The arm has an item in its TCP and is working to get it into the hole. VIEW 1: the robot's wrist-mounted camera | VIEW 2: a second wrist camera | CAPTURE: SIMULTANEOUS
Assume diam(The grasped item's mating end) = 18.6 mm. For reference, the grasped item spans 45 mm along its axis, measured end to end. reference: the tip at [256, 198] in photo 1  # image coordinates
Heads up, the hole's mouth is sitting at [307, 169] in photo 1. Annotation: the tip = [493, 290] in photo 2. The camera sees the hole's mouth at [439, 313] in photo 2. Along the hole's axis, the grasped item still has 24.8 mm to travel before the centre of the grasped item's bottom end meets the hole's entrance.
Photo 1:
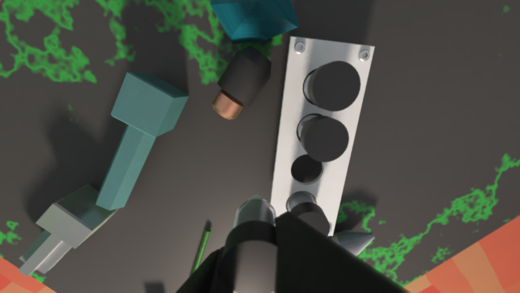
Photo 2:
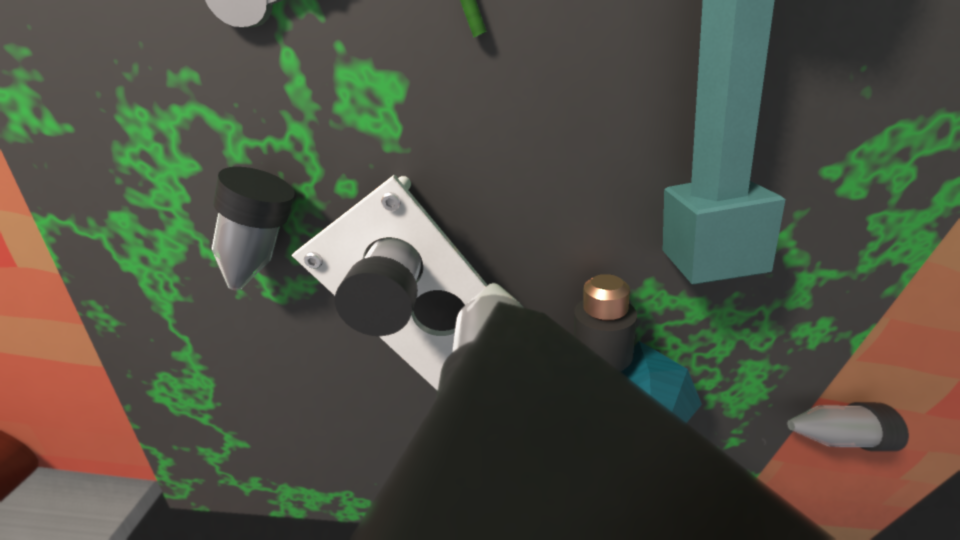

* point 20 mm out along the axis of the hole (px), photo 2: [432, 349]
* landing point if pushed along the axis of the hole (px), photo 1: [257, 179]
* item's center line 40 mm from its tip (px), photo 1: [255, 256]
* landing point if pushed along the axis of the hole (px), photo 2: [493, 252]
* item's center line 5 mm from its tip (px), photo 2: [493, 300]
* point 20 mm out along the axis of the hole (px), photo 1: [315, 183]
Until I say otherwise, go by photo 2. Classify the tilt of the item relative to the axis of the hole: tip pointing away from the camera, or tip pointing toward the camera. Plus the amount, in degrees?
0.0°
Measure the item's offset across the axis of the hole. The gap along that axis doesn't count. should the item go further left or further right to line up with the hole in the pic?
further left
